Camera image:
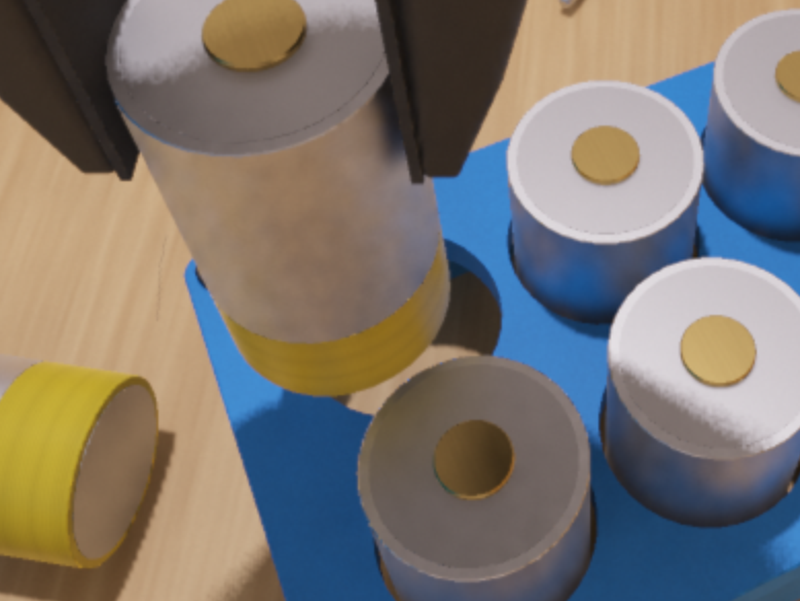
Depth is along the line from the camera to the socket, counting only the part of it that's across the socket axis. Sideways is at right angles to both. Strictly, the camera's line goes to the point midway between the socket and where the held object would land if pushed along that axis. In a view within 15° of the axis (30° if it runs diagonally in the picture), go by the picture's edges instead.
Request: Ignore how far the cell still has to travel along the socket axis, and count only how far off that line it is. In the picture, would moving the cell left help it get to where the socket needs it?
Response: No
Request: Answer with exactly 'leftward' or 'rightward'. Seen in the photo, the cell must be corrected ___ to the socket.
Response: rightward
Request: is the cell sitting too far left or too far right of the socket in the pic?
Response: too far left
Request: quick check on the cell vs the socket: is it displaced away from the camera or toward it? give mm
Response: toward the camera, 8.9 mm
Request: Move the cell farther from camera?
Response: Yes
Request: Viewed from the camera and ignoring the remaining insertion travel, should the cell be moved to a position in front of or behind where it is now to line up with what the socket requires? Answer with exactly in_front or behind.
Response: behind
